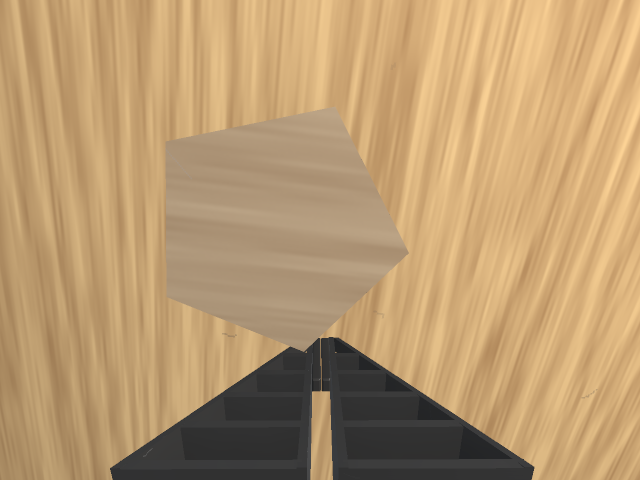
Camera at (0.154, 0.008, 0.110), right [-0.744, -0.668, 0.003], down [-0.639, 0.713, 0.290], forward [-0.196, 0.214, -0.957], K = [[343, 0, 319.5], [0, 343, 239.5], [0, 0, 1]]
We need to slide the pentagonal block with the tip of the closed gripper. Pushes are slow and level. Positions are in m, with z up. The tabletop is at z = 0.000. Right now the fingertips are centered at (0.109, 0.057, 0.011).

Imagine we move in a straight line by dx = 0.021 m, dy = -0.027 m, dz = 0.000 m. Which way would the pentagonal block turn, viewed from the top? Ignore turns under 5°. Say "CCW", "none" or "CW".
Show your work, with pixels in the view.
The push goes from (320, 342) to (329, 244).
In the view, it goes mostly up.
The center of mass is at (286, 213). Projected to the push's height, it's at (290, 204).
The push's line passes right of the center of mass.
Pushing up, right of the center of mass, turns it counterclockwise.
Answer: CCW

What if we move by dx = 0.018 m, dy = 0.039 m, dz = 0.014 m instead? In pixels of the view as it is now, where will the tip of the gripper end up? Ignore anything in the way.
(192, 419)
